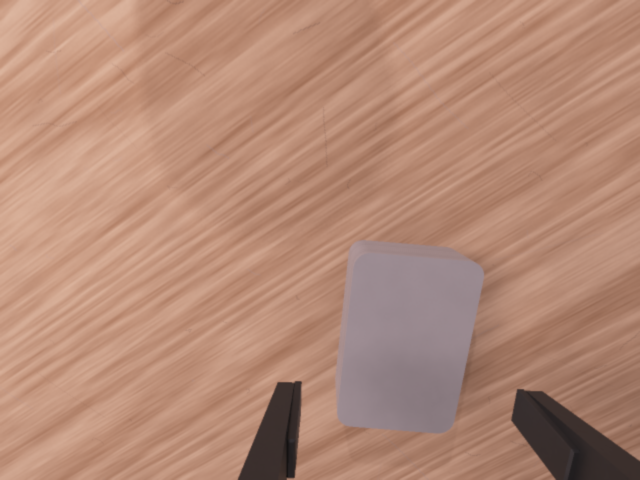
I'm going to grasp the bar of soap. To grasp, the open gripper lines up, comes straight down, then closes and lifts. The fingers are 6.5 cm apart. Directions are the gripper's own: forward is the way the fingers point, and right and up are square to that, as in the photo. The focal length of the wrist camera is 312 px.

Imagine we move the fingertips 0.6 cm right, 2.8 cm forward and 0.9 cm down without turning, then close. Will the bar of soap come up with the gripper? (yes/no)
no

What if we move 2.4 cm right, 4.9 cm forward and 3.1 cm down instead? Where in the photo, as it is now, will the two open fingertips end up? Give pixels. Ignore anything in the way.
(357, 383) and (492, 388)

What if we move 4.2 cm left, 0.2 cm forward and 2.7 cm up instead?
(163, 307) and (381, 315)

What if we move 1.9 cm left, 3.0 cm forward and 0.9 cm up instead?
(258, 322) and (422, 328)

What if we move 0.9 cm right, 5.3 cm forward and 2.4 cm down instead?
(326, 364) and (458, 368)
